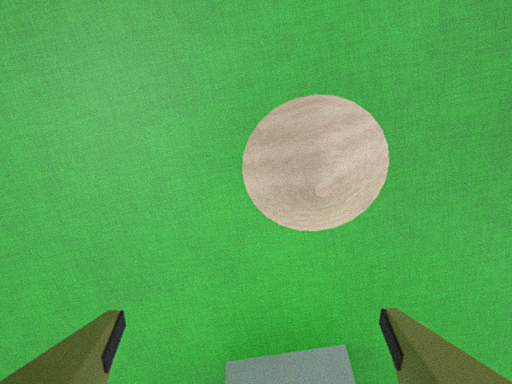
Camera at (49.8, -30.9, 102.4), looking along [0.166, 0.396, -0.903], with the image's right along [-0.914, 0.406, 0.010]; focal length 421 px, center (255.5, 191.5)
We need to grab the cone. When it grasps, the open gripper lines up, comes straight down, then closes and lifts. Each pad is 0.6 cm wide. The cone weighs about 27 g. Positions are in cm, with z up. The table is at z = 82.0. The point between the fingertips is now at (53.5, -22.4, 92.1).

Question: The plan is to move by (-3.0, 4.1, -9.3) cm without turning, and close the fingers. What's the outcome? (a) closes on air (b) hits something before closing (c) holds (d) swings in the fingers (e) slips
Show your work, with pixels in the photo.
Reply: Open fingertips: (260, 232) and (407, 231)
Their height above the table: 0.8 cm
Way in: clear.
Between the pads: nothing. They close 0.2 cm short of it.
Answer: a
